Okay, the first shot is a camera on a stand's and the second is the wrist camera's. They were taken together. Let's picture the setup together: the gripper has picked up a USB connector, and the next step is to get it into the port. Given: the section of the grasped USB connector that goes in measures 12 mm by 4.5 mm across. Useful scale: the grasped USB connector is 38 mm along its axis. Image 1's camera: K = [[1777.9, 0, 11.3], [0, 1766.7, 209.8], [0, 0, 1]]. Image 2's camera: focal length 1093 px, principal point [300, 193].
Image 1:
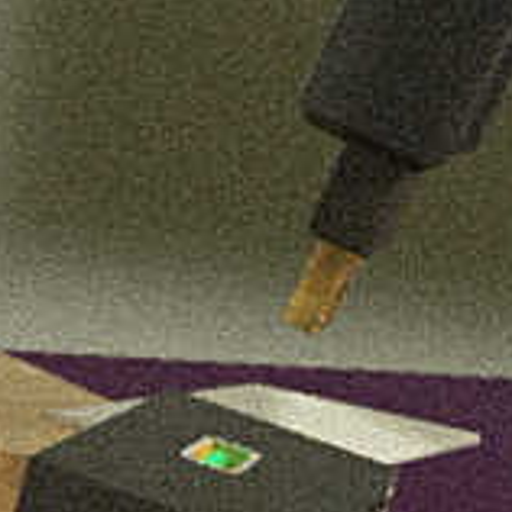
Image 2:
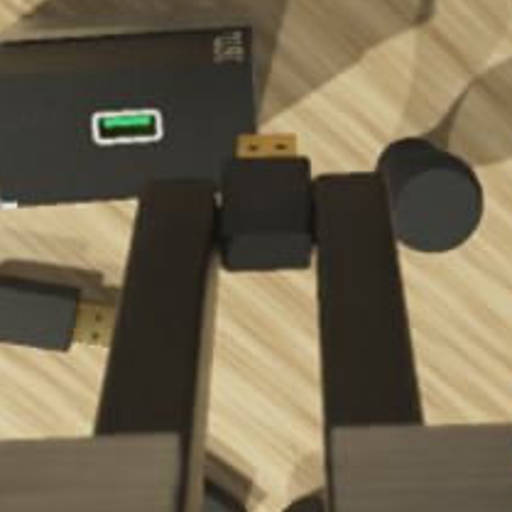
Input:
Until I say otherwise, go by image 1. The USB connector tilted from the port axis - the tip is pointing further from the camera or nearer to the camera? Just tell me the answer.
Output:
Further
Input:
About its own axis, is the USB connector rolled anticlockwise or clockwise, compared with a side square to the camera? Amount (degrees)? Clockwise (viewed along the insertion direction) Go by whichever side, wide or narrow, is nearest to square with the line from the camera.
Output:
7° clockwise
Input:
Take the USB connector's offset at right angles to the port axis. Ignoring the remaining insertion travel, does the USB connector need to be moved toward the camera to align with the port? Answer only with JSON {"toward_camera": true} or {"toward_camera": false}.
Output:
{"toward_camera": true}
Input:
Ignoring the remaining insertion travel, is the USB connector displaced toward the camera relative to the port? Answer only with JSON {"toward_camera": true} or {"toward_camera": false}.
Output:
{"toward_camera": false}
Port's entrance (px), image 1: [221, 455]
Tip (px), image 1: [307, 322]
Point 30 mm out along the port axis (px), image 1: [299, 203]
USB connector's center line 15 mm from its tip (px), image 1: [357, 217]
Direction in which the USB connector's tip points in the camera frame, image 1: [-0.38, 0.89, 0.23]
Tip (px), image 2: [267, 143]
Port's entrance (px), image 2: [127, 126]
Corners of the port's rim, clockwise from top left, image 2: [95, 117], [155, 113], [158, 136], [98, 140]
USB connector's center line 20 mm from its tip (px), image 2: [266, 196]
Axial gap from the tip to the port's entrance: 13.6 mm
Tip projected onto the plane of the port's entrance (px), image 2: [264, 120]
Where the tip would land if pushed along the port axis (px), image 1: [276, 421]
